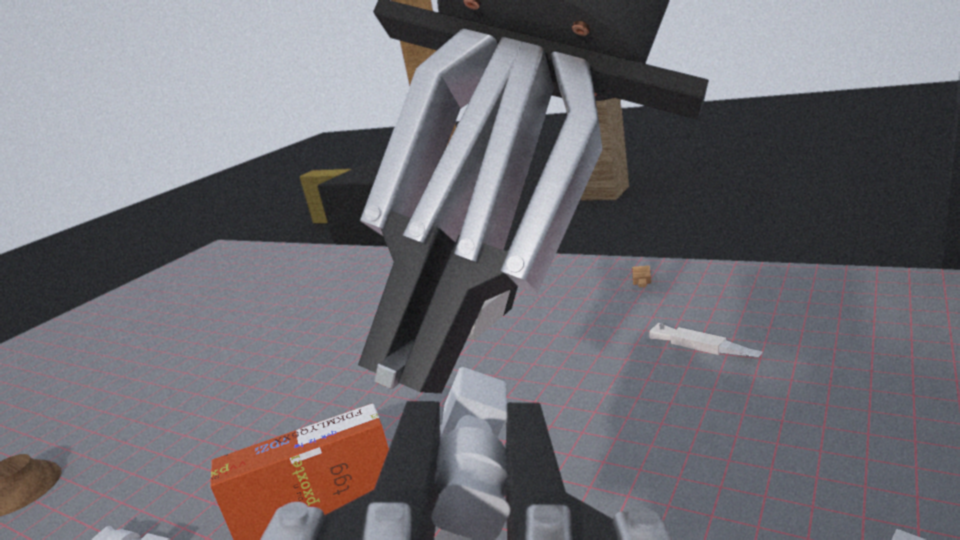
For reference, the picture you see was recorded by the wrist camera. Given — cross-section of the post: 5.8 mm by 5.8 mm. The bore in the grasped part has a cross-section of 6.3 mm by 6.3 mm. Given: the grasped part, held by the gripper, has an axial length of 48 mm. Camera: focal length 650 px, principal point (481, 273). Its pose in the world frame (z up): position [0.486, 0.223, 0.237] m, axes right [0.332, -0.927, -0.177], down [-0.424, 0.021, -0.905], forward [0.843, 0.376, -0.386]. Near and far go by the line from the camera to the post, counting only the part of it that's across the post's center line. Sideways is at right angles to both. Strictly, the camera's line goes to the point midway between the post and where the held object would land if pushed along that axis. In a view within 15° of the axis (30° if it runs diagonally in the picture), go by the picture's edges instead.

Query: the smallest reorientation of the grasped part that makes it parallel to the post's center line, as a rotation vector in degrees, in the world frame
[-4, 5, -20]
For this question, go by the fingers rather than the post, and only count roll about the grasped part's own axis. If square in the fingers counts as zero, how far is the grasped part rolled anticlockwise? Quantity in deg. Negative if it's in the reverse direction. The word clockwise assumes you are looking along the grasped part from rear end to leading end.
-20.4
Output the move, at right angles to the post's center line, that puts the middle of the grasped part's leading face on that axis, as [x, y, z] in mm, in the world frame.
[0.5, 28.1, 2.4]
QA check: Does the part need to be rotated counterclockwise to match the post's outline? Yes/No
Yes
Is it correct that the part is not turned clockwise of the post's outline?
No
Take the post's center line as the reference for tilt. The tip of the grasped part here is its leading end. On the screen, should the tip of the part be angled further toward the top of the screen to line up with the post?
No
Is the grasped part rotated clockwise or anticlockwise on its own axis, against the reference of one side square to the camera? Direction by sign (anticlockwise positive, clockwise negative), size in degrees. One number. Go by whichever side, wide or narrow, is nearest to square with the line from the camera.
-18.9
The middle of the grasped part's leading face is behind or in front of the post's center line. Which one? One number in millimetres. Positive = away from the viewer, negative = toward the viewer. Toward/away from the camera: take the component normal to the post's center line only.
-20.4
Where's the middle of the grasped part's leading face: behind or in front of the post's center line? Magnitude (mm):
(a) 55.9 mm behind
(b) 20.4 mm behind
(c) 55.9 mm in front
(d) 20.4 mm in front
d
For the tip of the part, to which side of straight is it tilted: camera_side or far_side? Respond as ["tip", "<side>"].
["tip", "far_side"]
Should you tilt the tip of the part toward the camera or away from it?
toward
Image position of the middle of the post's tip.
(384, 377)
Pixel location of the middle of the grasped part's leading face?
(474, 394)
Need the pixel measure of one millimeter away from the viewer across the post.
2.9
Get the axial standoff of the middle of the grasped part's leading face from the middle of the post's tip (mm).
2.7 mm
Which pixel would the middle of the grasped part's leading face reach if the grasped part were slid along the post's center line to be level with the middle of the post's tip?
(478, 390)
